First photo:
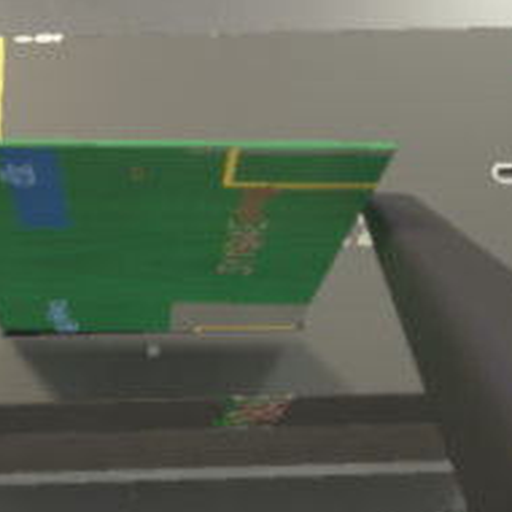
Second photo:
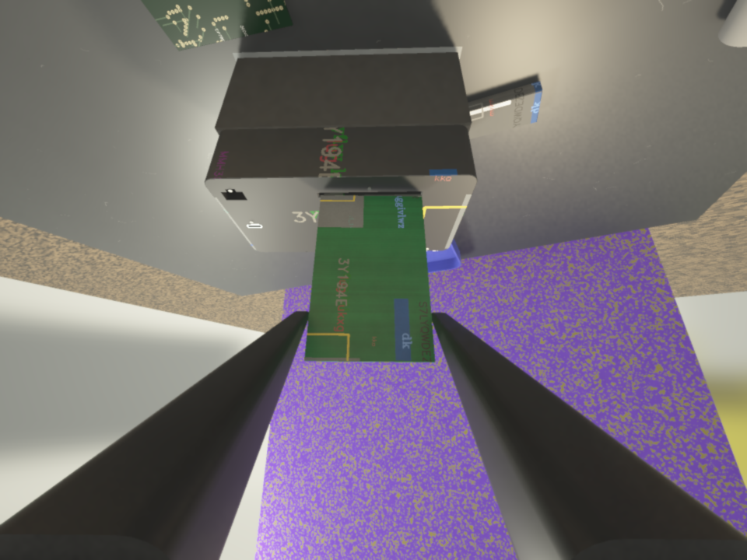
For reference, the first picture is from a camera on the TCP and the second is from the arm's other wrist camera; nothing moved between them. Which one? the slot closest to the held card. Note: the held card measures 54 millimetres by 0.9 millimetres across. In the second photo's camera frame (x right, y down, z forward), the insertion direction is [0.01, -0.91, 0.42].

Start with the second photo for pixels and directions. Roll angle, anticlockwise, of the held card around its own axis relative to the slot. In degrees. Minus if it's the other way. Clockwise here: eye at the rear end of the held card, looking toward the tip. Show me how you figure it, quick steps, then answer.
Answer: Across its tip, its midline runs from (323, 195) to (419, 196)
Matched to the slot, that would run from (323, 196) to (419, 195)
So it's rolled about 2° clockwise
Answer: -2

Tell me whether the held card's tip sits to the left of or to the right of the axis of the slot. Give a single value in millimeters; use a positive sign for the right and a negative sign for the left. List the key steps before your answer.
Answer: Tip at (371, 196), slot at (369, 194)
Gap along the axis ≈ 2.2 mm
Pushed straight in, it lands at (371, 192)
Its miss has a component of 1.7 px to the right
Scale that way ≈ 1.85 px/mm
Offset = 1.7 / 1.85 = 0.9 mm
Answer: 0.9
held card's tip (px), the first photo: (147, 329)
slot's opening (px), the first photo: (152, 325)
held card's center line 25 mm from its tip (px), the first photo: (148, 292)
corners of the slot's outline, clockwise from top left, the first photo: (3, 322), (299, 315), (301, 328), (3, 336)
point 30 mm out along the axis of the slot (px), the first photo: (153, 280)
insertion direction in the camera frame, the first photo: [-0.01, 0.47, 0.88]
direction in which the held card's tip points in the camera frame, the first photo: [-0.01, 0.47, 0.88]
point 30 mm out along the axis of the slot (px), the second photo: (369, 242)
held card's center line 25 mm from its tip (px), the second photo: (371, 235)
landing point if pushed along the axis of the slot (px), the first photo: (147, 332)

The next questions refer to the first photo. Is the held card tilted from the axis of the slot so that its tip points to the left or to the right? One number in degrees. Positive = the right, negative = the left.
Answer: 0
